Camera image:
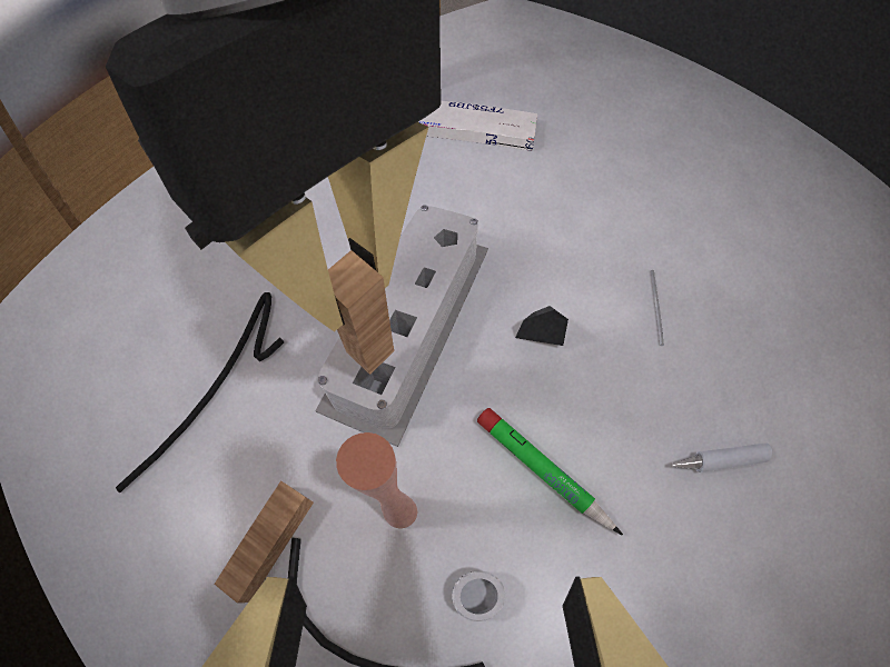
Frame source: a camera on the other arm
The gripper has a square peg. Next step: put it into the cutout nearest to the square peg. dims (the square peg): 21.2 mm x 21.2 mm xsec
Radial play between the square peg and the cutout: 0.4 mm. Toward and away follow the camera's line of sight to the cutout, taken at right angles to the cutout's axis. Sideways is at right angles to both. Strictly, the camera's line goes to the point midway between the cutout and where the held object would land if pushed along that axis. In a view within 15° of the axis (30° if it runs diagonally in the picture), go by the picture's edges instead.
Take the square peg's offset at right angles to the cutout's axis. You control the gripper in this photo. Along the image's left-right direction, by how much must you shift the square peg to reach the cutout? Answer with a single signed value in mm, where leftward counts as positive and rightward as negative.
+2.4 mm
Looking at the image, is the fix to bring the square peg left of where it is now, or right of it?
The fix is to bring it left.
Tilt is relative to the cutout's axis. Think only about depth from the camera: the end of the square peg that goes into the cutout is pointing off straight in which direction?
Away from the camera
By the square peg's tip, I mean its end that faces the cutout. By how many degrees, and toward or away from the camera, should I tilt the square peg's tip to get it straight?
7.9 degrees, toward the camera.
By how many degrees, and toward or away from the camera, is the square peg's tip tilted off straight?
7.9 degrees, away from the camera.
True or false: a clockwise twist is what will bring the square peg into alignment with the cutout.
False
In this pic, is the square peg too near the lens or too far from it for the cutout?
Too far
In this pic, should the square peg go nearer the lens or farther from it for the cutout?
Nearer
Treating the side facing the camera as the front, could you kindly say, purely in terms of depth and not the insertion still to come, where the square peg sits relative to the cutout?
Behind it
